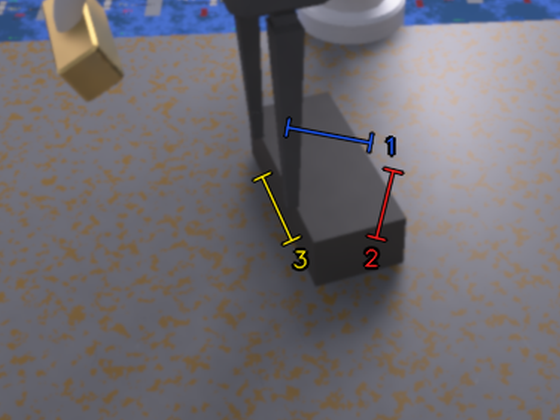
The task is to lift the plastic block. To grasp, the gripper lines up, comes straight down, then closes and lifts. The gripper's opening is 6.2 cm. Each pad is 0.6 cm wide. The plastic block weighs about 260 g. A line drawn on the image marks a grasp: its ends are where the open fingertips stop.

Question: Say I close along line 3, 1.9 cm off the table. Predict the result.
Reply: The fingers miss it, and close on air.
